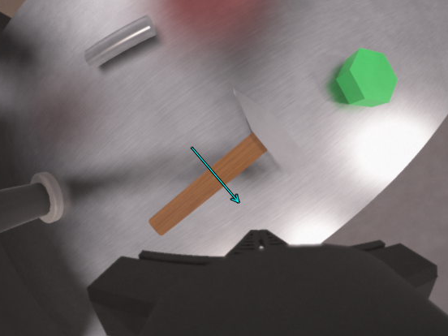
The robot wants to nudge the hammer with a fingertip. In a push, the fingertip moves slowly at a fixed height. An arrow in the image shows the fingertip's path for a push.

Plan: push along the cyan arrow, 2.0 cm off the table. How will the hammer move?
It slides, and turns counterclockwise by about 35° (seen from above).
